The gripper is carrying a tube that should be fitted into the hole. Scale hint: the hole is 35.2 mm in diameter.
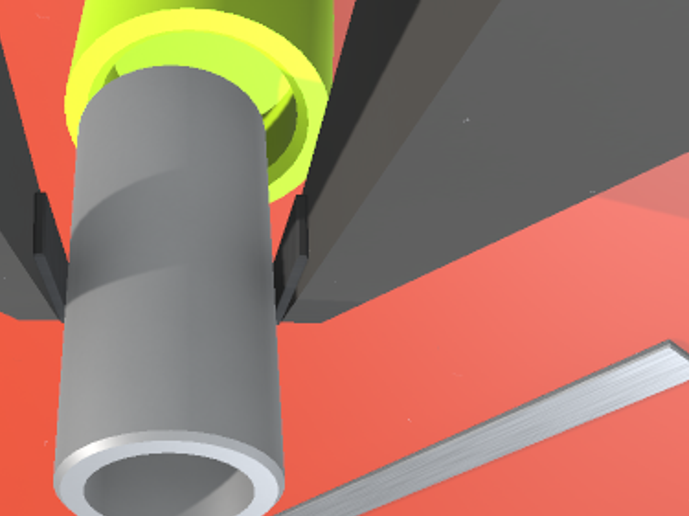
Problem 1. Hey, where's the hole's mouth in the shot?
(197,123)
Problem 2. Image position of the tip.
(171,141)
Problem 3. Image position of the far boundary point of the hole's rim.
(187,193)
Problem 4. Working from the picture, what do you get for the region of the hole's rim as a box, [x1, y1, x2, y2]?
[98, 40, 296, 193]
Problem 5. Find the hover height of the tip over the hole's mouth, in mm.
3
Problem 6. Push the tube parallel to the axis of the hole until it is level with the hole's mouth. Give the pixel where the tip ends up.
(173,129)
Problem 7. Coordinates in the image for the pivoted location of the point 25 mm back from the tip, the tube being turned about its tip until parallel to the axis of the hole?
(157,249)
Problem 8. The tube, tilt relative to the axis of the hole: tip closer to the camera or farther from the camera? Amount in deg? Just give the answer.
0 degrees
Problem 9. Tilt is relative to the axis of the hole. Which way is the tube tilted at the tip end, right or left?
Left
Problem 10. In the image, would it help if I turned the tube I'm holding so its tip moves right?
Yes
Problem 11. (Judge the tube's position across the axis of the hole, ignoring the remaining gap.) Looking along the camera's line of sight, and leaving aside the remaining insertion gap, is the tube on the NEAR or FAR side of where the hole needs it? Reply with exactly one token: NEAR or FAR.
FAR
